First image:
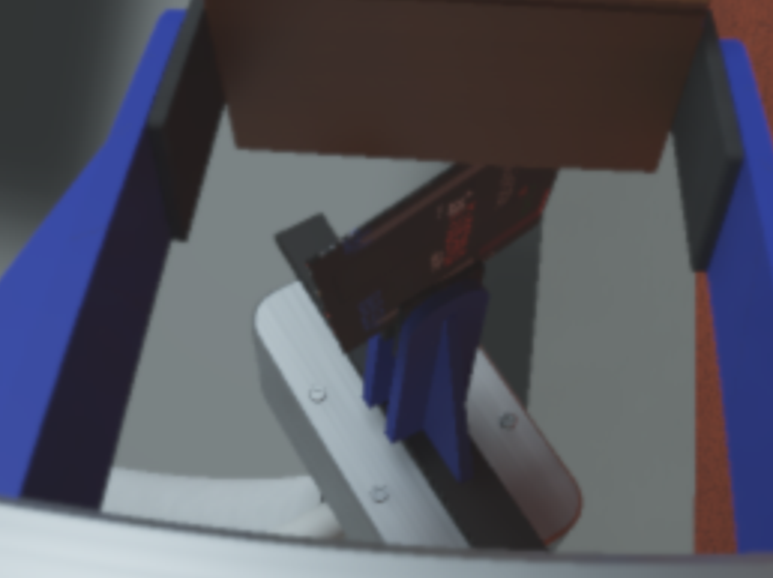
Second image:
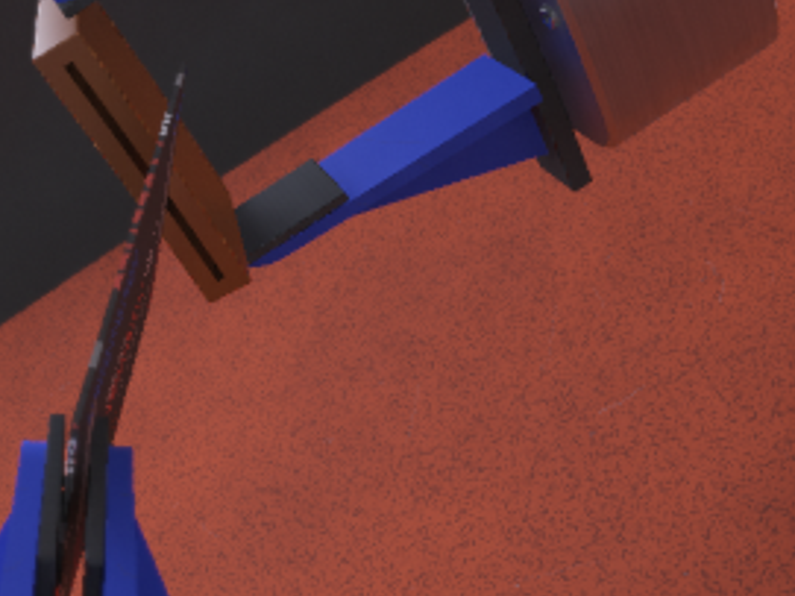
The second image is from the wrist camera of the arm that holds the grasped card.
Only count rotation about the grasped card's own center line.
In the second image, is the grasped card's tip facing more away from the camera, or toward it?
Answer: Away
